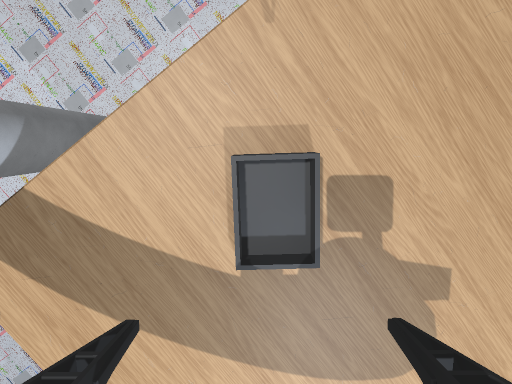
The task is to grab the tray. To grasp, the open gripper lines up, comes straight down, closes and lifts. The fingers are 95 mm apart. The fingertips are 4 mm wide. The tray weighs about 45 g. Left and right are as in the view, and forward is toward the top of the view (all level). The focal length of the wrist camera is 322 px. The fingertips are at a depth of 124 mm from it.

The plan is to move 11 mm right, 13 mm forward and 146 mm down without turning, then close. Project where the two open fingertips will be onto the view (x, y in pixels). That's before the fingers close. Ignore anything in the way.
(217, 210) and (333, 209)

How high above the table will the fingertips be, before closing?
21 mm

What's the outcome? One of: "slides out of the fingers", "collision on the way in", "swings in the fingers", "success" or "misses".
success
